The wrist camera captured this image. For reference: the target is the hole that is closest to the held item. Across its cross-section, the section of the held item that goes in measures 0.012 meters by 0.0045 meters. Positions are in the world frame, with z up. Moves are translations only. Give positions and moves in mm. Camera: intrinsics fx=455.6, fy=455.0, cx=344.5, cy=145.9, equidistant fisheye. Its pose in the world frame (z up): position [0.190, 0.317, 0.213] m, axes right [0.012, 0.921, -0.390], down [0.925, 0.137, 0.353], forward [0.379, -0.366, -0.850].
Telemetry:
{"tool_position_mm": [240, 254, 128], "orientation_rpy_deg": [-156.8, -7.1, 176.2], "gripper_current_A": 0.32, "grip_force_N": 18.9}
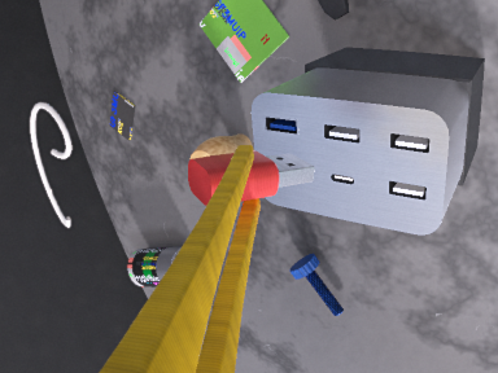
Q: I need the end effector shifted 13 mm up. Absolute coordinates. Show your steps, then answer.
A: Now at [240, 254, 128]
Move by [0, 0, 13]
x: 240 + 0 = 240
y: 254 + 0 = 254
z: 128 + 13 = 141
Answer: [240, 254, 141]
